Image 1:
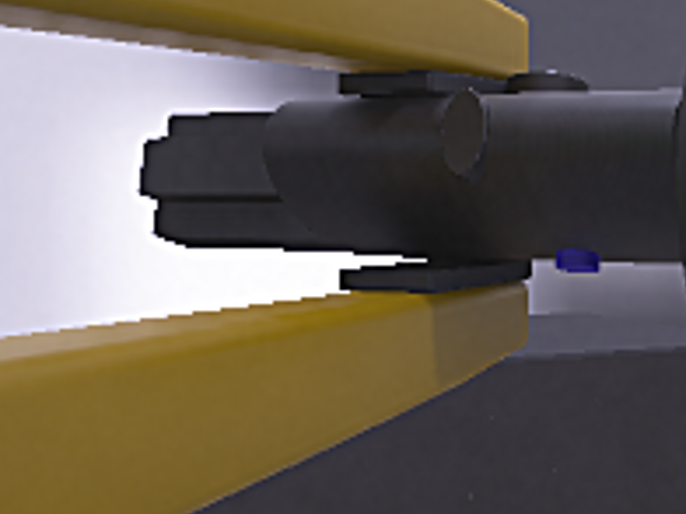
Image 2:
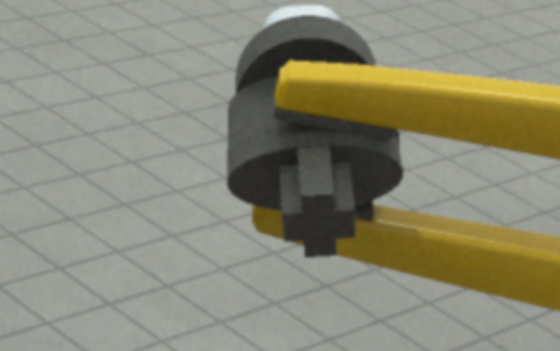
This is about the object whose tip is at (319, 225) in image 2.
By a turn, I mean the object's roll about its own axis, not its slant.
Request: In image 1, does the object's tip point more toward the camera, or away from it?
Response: away

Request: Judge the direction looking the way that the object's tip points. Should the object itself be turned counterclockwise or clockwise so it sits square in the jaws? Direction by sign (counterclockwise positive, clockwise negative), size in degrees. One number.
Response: 14

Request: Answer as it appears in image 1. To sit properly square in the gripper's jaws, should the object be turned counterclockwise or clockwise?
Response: counterclockwise
